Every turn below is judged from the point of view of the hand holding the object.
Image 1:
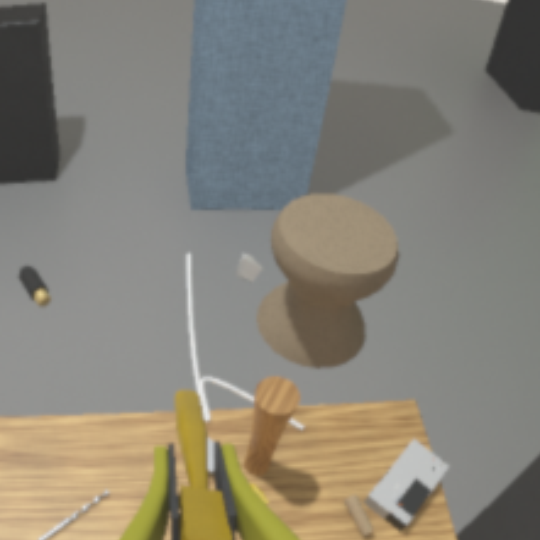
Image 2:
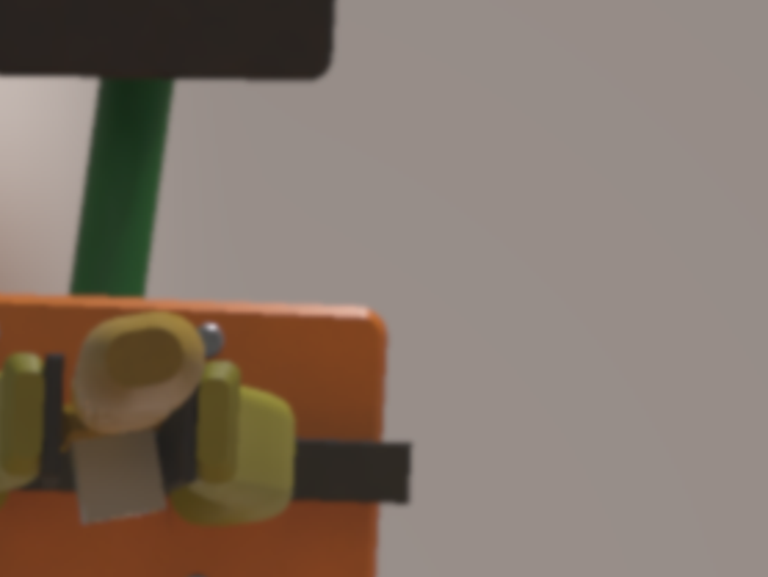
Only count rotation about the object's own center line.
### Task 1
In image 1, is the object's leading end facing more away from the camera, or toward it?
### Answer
away
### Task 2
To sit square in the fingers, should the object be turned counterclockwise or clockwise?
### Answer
counterclockwise
